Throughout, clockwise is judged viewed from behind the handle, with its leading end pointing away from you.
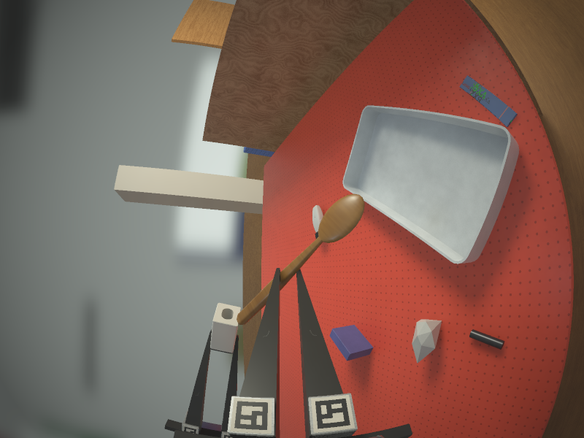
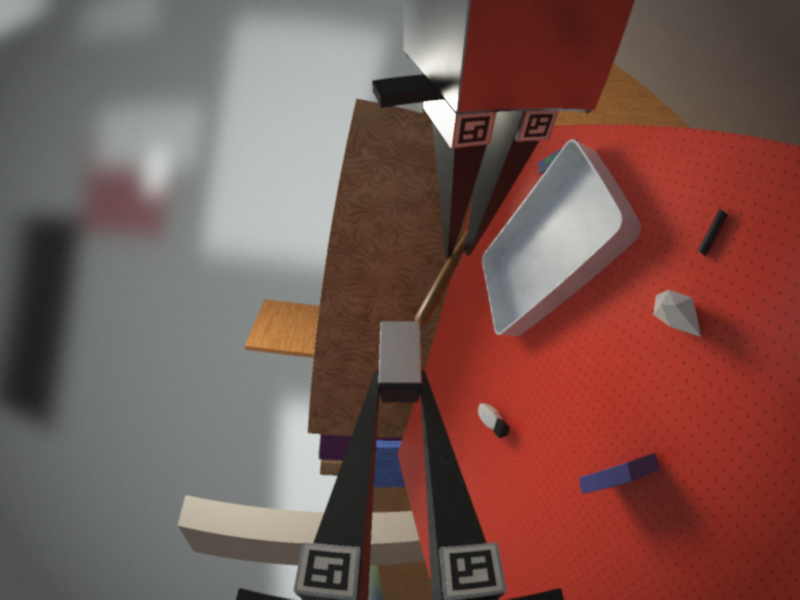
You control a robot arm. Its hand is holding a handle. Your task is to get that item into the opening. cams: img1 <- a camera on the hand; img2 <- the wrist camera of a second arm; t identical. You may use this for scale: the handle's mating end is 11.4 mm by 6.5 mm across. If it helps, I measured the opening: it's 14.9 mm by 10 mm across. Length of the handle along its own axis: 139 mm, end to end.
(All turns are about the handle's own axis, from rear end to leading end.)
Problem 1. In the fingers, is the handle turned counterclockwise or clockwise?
Counterclockwise
